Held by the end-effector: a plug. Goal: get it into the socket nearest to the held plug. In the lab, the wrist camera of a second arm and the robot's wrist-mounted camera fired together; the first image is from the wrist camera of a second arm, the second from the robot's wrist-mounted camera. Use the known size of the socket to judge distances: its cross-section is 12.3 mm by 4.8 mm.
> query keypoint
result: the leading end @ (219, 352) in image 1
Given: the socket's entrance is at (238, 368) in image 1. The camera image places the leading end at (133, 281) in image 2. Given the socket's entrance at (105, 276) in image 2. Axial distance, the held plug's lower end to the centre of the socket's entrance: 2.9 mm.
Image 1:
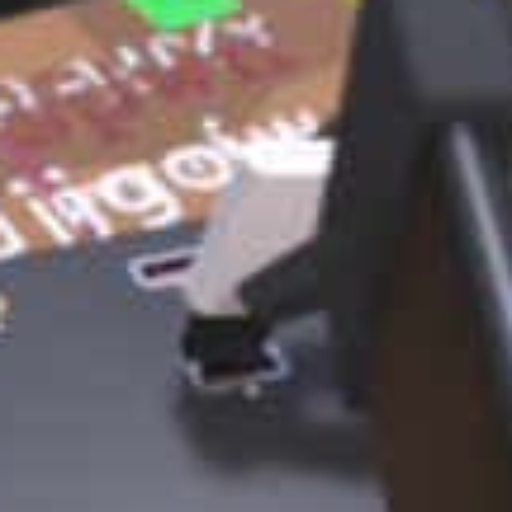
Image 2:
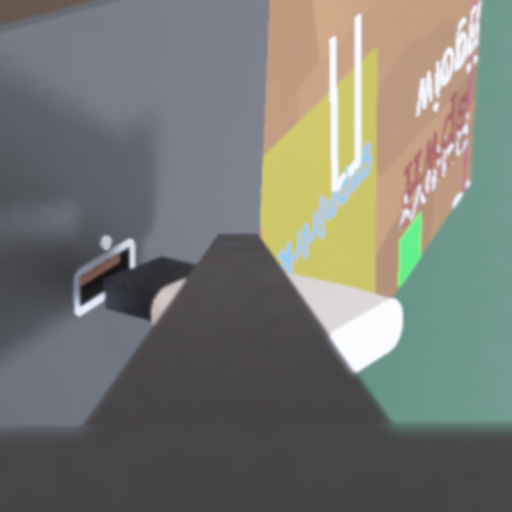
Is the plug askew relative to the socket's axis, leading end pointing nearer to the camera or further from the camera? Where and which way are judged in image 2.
further
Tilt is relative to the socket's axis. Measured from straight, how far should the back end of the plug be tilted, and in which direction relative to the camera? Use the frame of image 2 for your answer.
13°, away from the camera
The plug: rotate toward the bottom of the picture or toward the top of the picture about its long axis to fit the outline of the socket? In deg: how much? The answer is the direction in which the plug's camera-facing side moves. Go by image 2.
3° down
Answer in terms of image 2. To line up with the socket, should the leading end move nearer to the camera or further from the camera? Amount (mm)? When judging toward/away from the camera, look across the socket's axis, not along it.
3 mm nearer
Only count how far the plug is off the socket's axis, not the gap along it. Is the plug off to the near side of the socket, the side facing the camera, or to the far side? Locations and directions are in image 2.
far
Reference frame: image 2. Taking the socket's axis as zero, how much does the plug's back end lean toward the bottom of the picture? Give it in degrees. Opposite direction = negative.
-1
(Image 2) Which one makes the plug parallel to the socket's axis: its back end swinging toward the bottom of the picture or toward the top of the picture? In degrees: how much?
1° down
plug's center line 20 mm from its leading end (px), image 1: (259, 259)
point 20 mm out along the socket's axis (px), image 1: (248, 267)
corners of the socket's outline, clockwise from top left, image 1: (194, 366), (269, 349), (282, 370), (206, 387)
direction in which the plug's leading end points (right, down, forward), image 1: [-0.21, 0.75, 0.63]
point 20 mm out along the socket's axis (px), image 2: (228, 310)
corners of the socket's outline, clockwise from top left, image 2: (78, 276), (129, 245), (129, 275), (79, 308)
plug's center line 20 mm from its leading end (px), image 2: (240, 309)
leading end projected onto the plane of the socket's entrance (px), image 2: (116, 276)
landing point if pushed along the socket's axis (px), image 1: (217, 366)
